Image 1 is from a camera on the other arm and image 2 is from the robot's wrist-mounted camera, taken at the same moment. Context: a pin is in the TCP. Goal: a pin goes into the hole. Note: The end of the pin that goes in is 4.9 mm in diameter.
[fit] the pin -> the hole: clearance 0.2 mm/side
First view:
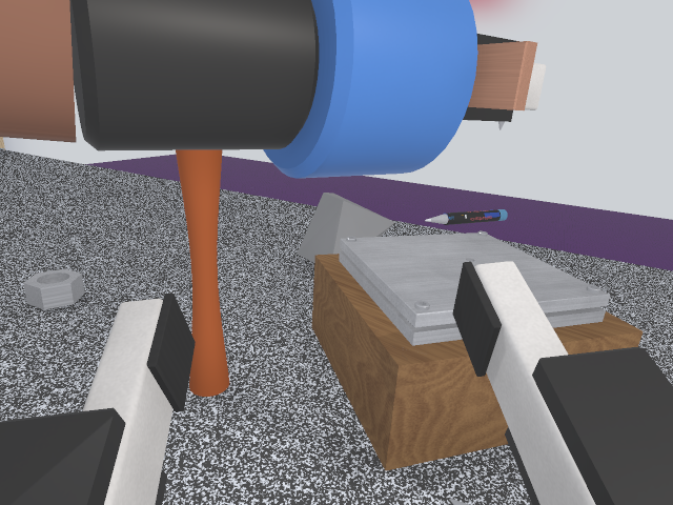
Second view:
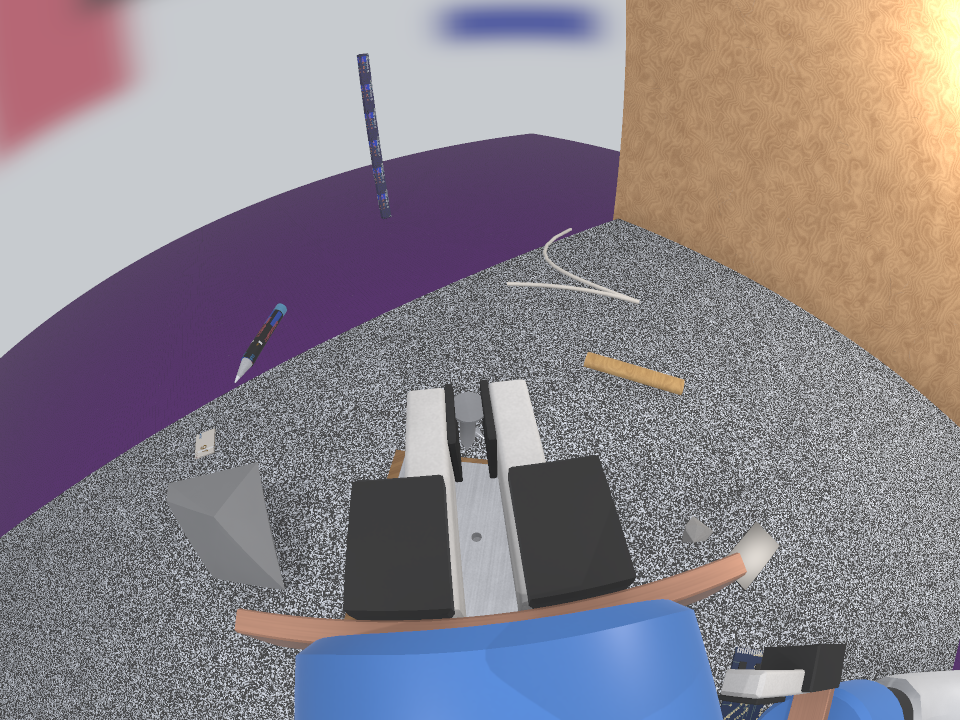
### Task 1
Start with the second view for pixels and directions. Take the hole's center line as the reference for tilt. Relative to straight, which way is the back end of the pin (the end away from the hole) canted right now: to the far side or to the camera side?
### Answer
Camera side

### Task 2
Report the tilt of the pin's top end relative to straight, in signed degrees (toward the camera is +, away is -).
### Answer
+7°

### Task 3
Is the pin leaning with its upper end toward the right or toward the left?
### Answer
Its upper end is leaning toward the right.

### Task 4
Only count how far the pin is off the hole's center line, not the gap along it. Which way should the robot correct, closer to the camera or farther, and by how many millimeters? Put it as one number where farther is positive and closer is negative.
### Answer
-4.2 mm

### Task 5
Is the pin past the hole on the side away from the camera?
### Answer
Yes

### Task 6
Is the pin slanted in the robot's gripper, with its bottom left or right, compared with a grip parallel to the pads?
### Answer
left
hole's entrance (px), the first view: (470, 259)
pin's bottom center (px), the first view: (500, 130)
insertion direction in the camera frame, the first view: [-0.06, 0.94, 0.34]
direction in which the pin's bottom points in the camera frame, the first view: [0.00, 0.89, 0.46]
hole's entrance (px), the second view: (476, 537)
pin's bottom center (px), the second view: (467, 449)
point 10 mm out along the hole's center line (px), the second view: (475, 529)
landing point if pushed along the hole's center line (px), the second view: (478, 529)
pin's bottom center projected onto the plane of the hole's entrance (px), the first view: (476, 259)
